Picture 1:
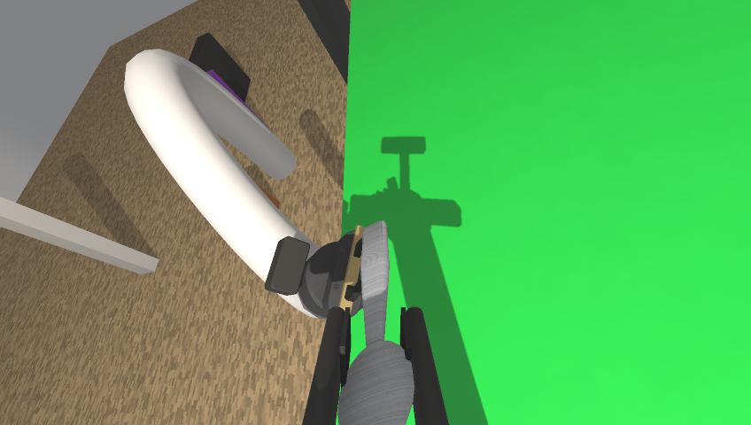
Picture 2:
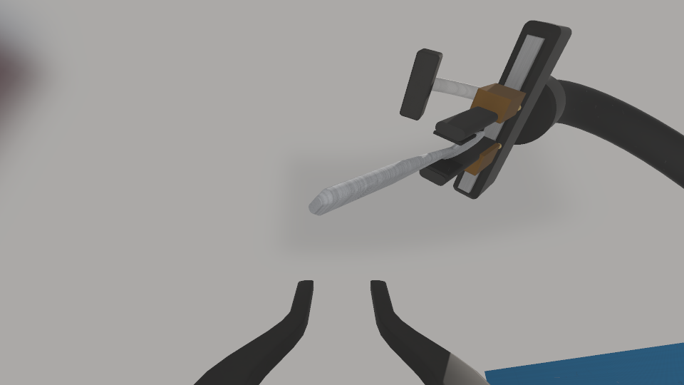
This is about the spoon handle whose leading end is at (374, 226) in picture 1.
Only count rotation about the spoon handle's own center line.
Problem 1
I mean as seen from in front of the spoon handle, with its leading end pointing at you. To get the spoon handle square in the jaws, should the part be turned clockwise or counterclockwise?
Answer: counterclockwise
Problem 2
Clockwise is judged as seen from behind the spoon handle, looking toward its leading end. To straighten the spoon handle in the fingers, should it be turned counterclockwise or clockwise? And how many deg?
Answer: clockwise, 27.7 degrees
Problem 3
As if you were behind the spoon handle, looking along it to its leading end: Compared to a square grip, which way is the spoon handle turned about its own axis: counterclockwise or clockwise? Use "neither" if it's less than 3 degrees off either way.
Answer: counterclockwise
